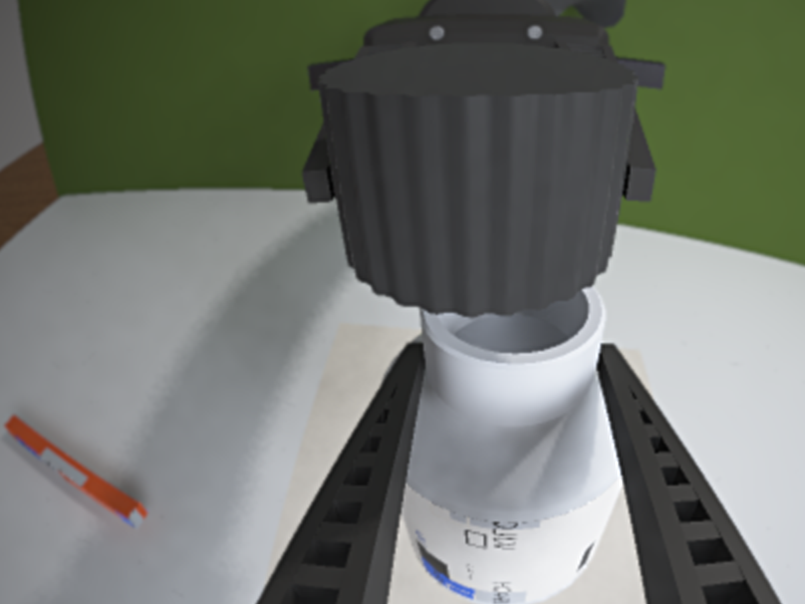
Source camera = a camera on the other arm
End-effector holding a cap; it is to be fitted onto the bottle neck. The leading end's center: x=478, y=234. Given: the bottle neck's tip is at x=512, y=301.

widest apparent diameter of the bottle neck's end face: 179 px
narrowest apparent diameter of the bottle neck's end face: 109 px
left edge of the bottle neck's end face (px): x=423, y=301
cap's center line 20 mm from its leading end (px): x=478, y=128
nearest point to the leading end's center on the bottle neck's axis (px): x=515, y=214
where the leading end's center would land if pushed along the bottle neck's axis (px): x=480, y=325
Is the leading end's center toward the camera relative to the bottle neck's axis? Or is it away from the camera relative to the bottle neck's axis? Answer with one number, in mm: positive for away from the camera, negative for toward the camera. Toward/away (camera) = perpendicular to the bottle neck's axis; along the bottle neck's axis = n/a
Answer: -8.2
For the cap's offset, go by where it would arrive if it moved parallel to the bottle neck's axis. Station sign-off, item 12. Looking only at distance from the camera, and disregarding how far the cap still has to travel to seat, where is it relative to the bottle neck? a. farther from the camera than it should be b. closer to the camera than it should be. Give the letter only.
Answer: b
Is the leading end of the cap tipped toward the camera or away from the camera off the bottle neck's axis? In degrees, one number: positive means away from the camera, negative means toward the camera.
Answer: 0
